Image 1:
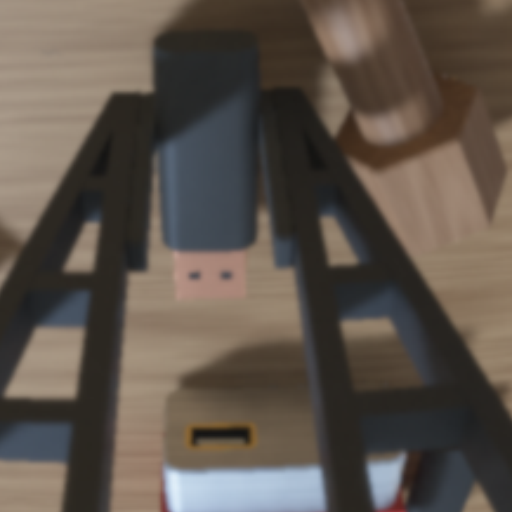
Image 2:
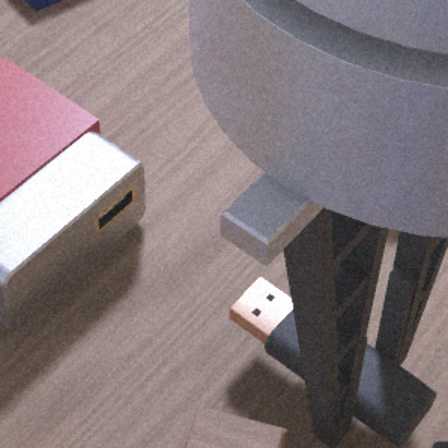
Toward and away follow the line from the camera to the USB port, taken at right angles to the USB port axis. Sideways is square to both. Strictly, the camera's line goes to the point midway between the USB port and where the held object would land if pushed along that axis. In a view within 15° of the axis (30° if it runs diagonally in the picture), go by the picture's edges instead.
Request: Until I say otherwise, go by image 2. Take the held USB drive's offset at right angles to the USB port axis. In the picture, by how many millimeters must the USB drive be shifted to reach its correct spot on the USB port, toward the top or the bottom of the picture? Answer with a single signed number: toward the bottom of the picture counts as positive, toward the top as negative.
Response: +1 mm
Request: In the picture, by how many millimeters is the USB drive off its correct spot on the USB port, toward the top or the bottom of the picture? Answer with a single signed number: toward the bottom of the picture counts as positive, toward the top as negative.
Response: -1 mm
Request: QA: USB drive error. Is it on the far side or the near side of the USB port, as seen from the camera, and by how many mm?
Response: Far side, 1 mm
